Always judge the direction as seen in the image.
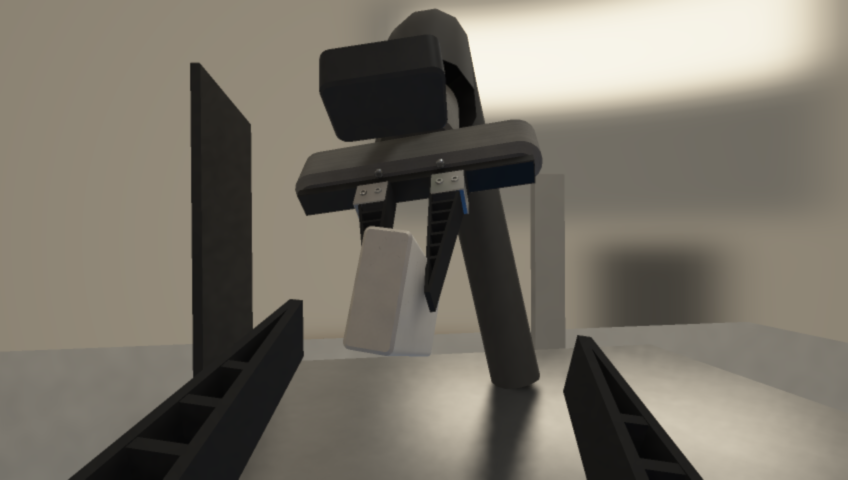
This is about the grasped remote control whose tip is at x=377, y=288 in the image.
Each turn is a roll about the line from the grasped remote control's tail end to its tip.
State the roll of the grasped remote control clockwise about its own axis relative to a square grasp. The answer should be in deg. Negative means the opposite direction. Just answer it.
+14
